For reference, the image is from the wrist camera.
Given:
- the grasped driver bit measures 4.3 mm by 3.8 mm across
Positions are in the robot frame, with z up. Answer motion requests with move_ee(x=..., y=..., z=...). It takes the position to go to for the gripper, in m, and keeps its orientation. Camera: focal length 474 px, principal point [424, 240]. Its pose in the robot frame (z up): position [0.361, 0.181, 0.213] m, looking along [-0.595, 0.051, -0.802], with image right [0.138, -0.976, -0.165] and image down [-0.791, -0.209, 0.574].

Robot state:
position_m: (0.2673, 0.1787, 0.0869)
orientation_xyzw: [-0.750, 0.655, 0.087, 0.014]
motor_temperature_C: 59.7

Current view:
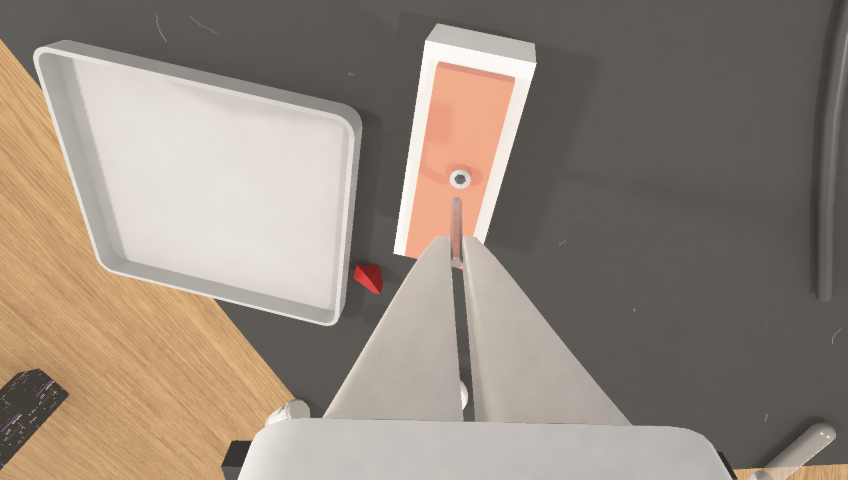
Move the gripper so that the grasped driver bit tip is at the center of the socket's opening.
move_ee(x=0.2726, y=0.1791, z=0.0789)
